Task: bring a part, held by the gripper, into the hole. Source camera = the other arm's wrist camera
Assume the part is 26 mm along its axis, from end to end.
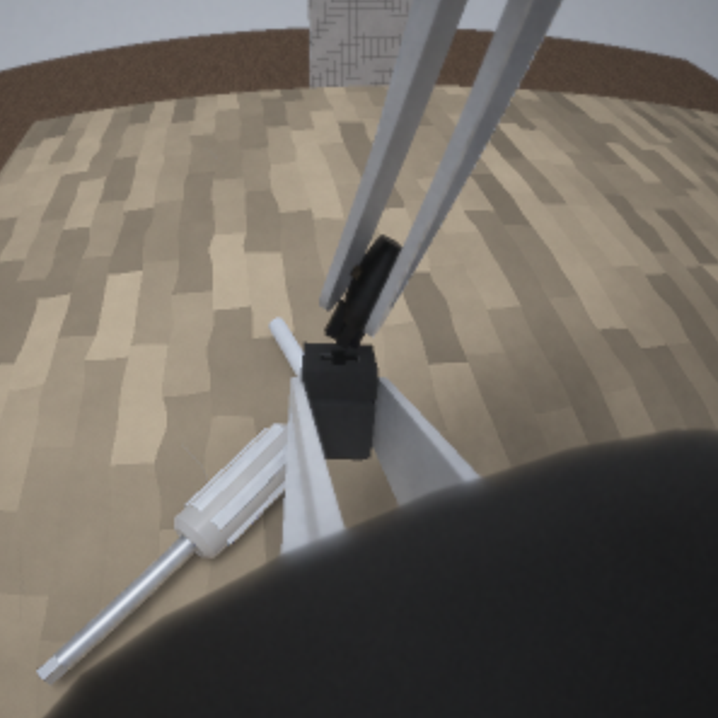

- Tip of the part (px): (340, 340)
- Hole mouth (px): (339, 356)
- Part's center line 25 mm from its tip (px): (391, 244)
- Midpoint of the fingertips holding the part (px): (353, 314)
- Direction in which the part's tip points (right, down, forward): [-0.41, 0.84, 0.36]
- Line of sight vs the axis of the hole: 68°
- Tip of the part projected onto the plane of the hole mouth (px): (339, 356)
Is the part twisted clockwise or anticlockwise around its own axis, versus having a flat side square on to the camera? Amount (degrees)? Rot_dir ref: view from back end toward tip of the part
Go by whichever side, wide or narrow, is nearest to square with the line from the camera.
Unclear from this view: somewhere between 13° clockwise and 19° anticlockwise. A closer look or another angle would help.
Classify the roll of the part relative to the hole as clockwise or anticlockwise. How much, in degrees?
Hard to tell from this view: somewhere between 17° clockwise and 15° anticlockwise. A closer look or another angle would help.
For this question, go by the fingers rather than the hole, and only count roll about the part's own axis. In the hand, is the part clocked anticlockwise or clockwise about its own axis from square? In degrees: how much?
Hard to tell from this view: somewhere between 12° anticlockwise and 43° anticlockwise. I'd look again from closer, or from another side.
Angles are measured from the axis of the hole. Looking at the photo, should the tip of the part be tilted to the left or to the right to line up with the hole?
To the right.
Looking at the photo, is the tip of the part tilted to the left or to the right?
To the left.
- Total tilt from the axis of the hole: 25°
